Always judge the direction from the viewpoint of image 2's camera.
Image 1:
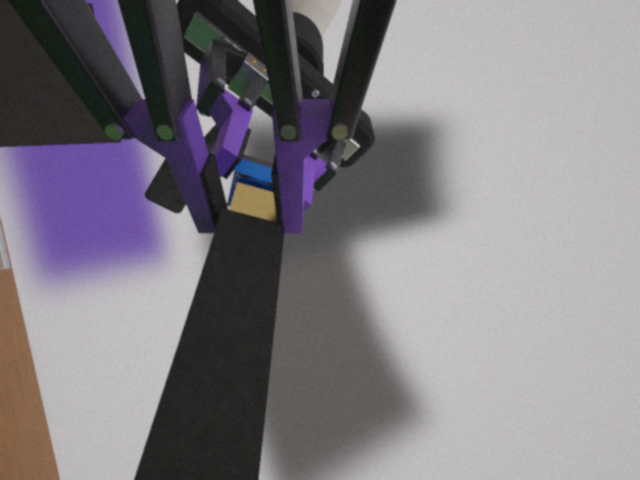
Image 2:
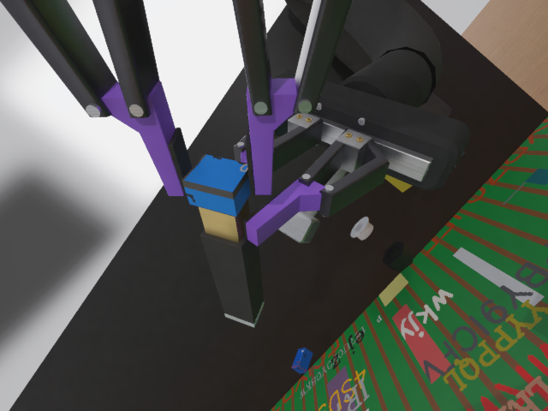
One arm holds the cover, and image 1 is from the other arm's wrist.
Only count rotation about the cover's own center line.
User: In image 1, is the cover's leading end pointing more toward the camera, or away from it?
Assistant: Toward
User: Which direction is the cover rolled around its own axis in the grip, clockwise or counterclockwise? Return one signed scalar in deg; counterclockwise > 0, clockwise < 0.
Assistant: -20
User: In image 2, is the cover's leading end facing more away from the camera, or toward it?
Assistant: Away
